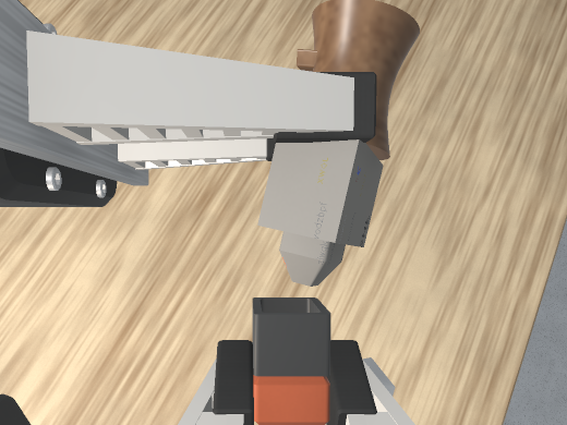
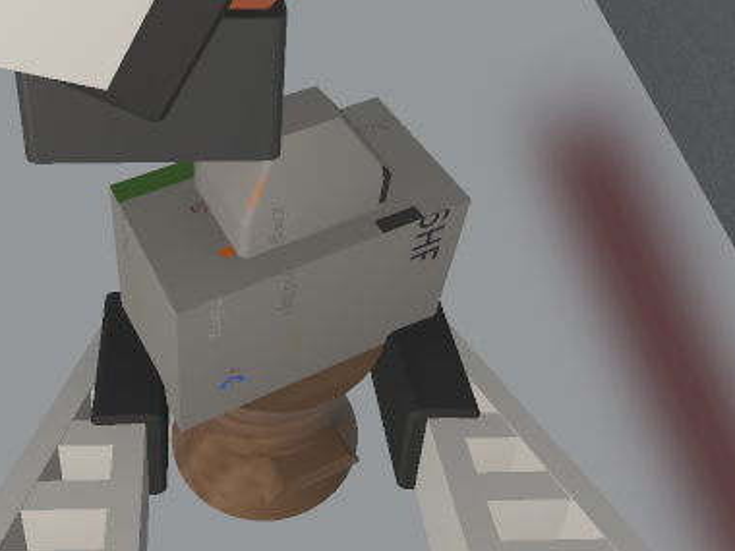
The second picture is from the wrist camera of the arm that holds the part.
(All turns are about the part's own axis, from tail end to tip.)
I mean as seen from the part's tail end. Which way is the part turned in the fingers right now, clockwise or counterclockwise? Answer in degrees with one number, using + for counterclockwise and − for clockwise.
-24

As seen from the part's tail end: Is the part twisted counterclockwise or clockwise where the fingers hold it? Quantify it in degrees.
clockwise, 24°

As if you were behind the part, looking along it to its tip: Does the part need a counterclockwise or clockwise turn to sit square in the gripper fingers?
counterclockwise

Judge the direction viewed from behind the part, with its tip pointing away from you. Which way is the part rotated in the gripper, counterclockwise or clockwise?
clockwise
